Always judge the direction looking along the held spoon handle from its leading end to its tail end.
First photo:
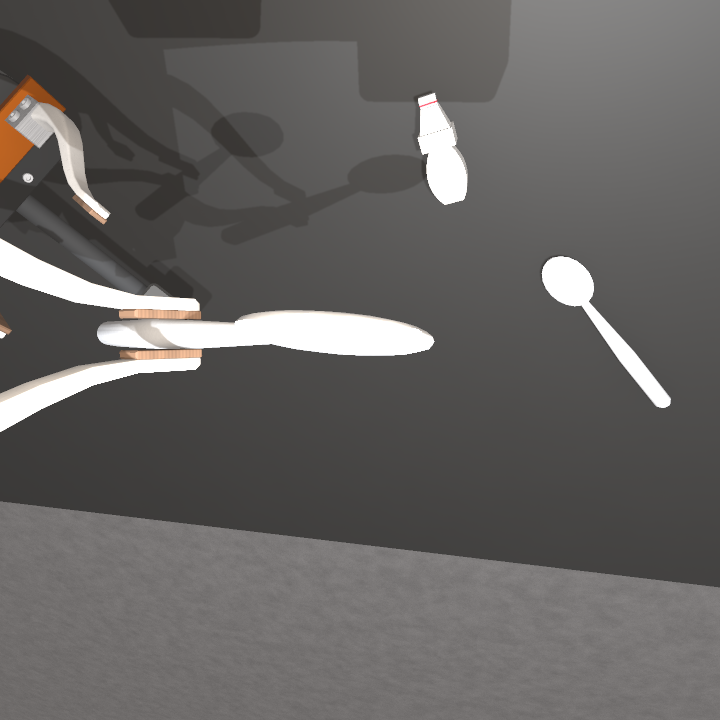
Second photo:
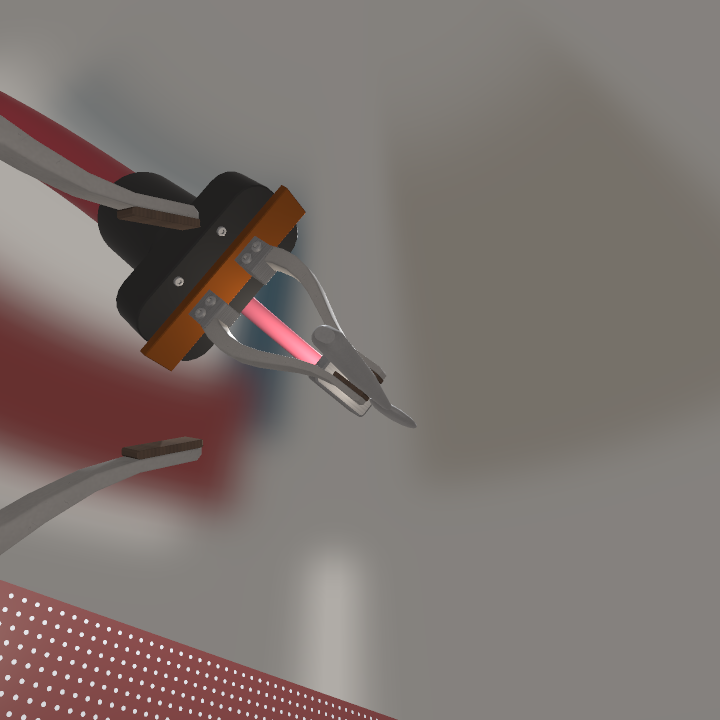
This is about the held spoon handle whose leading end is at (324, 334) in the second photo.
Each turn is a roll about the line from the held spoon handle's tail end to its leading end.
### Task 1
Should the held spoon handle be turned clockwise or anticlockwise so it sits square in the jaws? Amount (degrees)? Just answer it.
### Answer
clockwise, 9.8 deg
